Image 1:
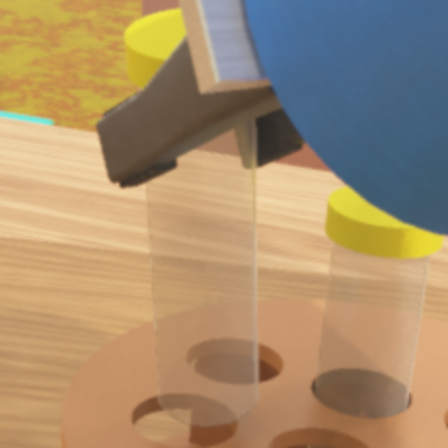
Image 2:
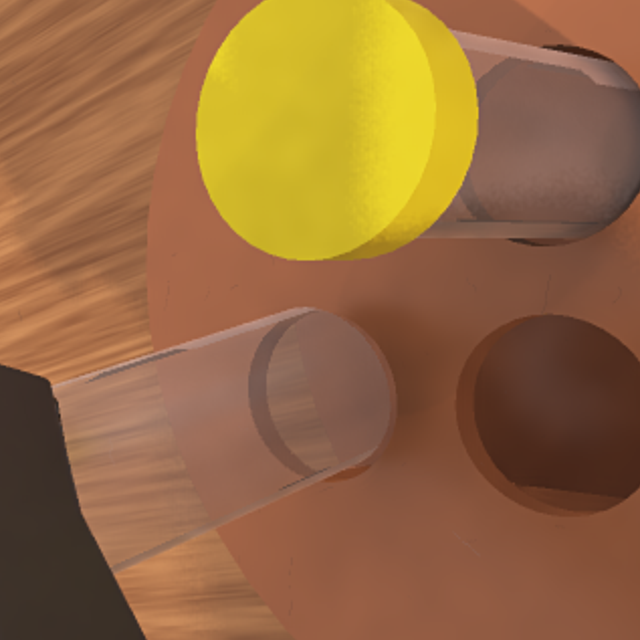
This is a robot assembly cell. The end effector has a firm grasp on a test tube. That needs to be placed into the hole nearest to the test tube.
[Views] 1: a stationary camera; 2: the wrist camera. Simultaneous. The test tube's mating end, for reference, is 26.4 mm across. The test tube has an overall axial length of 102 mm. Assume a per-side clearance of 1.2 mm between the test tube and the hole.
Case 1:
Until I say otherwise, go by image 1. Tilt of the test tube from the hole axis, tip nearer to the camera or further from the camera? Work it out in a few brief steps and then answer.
If it were straight, the test tube would be seen about 61° from end-on
It's seen about 52° from end-on
Its back end leans 61 - 52 = 9° nearer to the camera, so its tip points further from the camera
Answer: further
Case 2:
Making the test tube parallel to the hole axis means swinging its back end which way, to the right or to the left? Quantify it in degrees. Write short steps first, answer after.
Tip at (208, 397)
50 mm back along its center line: (202, 235)
If it were straight, that would be at (223, 223)
The difference has a component of 19.4 px to the left
At about 4.05 px/mm, that's 19.4 / 4.05 = 4.8 mm
Its back end leans asin(4.8 / 50) = 6° that way, so its tip points to the right
Answer: right, 6 degrees
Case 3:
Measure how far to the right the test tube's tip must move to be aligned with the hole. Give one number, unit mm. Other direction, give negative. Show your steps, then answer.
Tip at (208, 397), hole at (184, 419)
Gap along the axis ≈ 7.0 mm
Pushed straight in, it lands at (206, 420)
Its miss has a component of 21.5 px to the right
Scale that way ≈ 3.74 px/mm
Offset = 21.5 / 3.74 = 5.7 mm
Answer: -5.7
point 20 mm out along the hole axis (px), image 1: (189, 353)
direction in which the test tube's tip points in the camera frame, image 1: [0.03, 0.85, 0.53]
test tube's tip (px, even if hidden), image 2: (320, 386)
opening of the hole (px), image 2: (318, 396)
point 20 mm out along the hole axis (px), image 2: (242, 405)
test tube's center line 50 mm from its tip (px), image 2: (95, 472)
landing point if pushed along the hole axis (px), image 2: (345, 383)
